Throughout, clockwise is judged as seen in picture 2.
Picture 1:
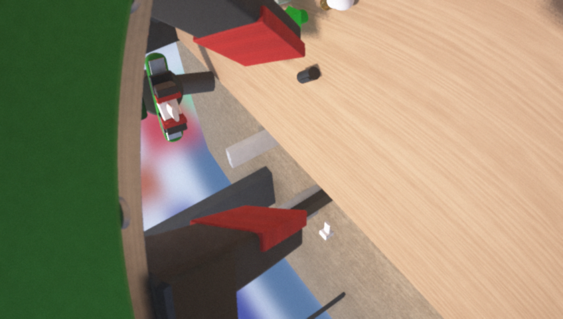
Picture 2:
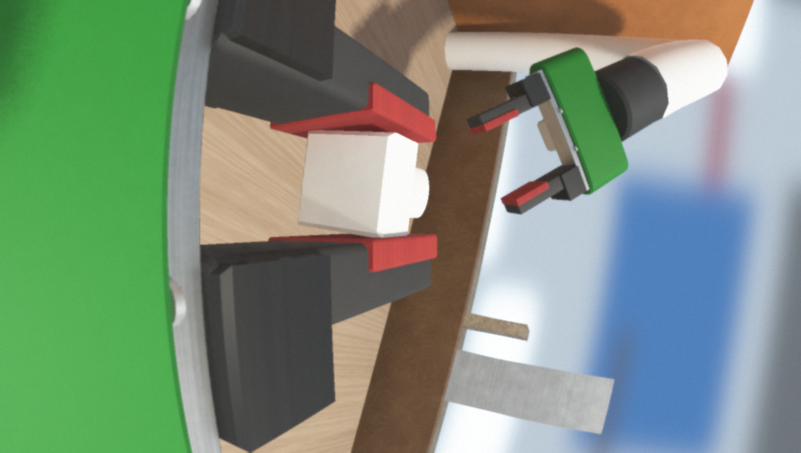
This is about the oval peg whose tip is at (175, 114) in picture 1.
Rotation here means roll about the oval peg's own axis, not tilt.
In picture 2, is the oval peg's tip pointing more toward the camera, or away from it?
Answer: away
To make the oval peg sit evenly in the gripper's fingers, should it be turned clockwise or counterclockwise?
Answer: counterclockwise
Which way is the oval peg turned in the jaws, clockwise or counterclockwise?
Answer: clockwise
